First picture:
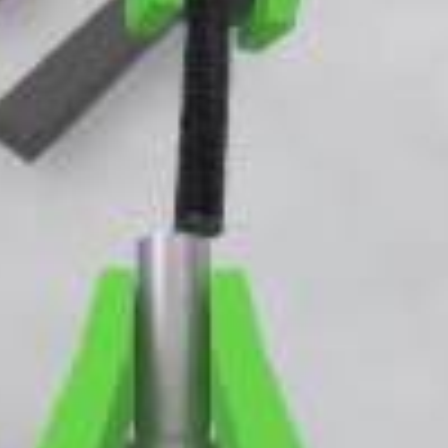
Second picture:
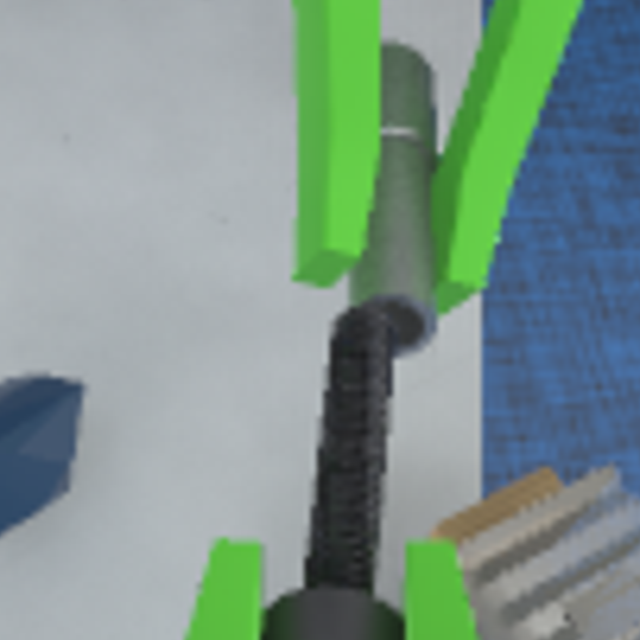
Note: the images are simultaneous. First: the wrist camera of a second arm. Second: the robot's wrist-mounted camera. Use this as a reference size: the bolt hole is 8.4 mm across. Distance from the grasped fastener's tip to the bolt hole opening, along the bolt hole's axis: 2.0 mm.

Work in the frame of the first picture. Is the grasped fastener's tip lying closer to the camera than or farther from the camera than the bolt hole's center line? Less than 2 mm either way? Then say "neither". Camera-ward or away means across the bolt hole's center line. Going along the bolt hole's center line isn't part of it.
neither
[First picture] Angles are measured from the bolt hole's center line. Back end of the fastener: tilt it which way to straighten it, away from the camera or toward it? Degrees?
Toward the camera, 4°
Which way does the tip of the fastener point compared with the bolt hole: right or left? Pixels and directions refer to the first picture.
Left
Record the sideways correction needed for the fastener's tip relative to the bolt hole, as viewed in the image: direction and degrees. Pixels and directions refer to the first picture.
Right, 3°
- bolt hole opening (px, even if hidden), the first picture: [172, 244]
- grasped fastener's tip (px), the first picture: [197, 231]
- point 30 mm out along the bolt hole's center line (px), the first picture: [173, 69]
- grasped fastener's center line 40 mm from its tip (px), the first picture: [209, 14]
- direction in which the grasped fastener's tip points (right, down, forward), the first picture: [-0.06, 0.88, -0.47]
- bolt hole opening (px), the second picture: [392, 326]
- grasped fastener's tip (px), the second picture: [364, 326]
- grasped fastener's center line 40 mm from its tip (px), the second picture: [336, 609]
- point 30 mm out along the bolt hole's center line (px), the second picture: [396, 520]
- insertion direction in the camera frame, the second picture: [0.00, -0.72, 0.70]
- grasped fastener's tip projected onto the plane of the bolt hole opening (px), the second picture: [364, 315]
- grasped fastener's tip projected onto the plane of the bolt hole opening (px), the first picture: [198, 243]
